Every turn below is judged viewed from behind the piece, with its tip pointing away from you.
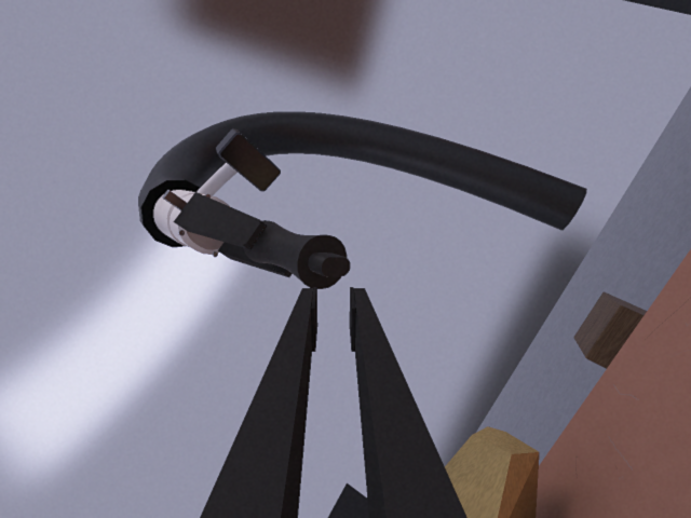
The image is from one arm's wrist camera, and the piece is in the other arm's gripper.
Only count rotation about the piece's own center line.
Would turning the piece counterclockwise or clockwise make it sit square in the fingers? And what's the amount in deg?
30 degrees counterclockwise
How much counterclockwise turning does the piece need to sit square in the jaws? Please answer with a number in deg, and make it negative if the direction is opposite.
30
